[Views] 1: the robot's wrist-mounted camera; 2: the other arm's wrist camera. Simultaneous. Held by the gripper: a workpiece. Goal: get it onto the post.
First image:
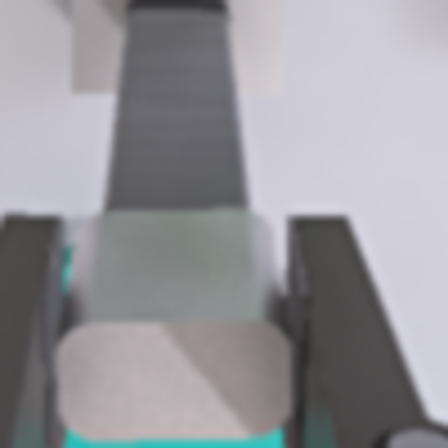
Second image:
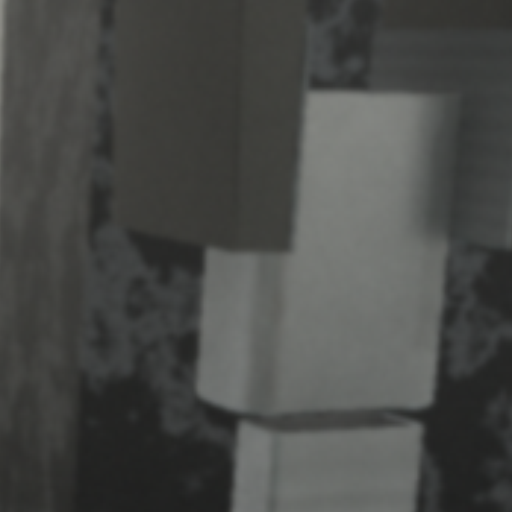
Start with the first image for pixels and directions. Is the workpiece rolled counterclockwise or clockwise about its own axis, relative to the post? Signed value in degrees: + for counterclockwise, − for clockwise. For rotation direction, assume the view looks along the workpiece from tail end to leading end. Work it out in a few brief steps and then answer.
Across its leading end, its midline runs from x=75, y=263 to x=274, y=259
Matched to the post, that would run from x=75, y=260 to x=274, y=261
So it's rolled about 2° counterclockwise
So: 2
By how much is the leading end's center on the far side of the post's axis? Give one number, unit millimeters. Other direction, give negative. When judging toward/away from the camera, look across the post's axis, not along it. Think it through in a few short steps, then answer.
The first image: leading end at x=175, y=261, post at x=176, y=279
The second image: leading end at x=313, y=399, post at x=330, y=422
Let g be the gap along the axis, d the offset away from the first image's camera, and s the offset to the right in the first image
s ≈ -0.2 mm
In the first image it looks -2.0 mm out along the axis: 0.39 g + 0.92 d = -2.0
In the second image it looks 2.1 mm out along the axis: 0.98 g - 0.17 d + 0.11 s = 2.1
Solving: g = 1.7 mm, d = -2.9 mm
So: -2.9
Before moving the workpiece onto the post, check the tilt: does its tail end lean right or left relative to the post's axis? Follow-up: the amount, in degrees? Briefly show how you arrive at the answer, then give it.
Leading end at x=175, y=261
20 mm back along its center line: x=174, y=339
If it were straight, that would be at x=174, y=339
The difference has a component of 0.0 px left
At about 10.29 px/mm, that's 0.0 / 10.29 = 0.0 mm
Its tail end leans asin(0.0 / 20) = 0° that way
So: 0 degrees
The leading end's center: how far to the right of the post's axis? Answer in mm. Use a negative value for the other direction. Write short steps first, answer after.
Leading end at x=175, y=261, post at x=176, y=279
Gap along the axis ≈ 1.7 mm
Pushed straight on, it lands at x=175, y=255
Its miss has a component of 1.7 px left
Scale that way ≈ 9.11 px/mm
Offset = 1.7 / 9.11 = 0.2 mm
So: -0.2
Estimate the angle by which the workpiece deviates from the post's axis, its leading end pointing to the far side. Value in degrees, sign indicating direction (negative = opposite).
0
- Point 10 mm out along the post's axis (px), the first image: x=176, y=316
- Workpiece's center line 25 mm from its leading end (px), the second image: x=335, y=137
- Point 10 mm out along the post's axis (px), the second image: x=339, y=318
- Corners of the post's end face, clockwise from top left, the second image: x=235, y=418, x=383, y=411, x=426, y=426, x=274, y=434
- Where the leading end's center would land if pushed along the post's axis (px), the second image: x=312, y=416
